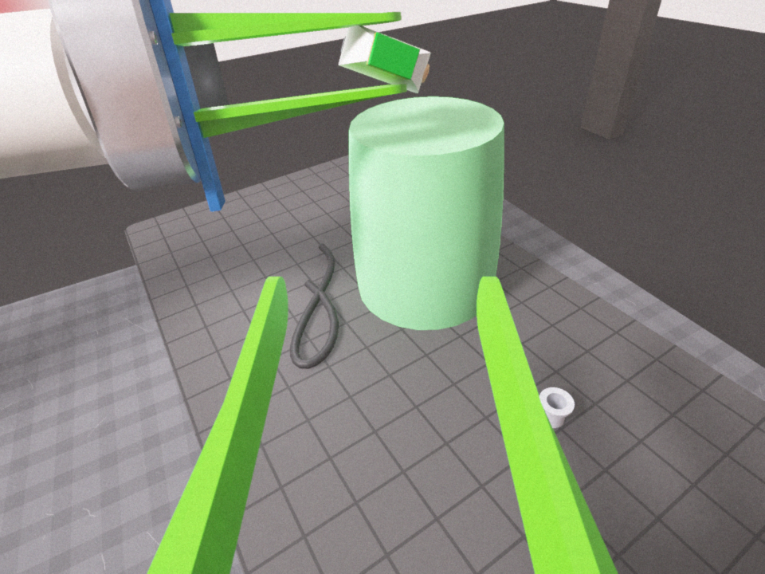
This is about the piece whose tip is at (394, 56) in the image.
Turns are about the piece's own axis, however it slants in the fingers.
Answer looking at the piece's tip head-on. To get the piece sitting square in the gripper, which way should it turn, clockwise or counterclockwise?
counterclockwise
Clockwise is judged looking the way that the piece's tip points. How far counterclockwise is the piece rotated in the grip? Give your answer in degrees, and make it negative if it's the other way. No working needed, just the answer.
24
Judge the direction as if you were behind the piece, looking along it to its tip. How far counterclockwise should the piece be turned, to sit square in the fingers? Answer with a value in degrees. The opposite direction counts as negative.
-24
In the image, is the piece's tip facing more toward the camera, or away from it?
toward
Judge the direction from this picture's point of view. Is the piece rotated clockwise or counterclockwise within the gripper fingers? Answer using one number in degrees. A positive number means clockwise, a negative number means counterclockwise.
24
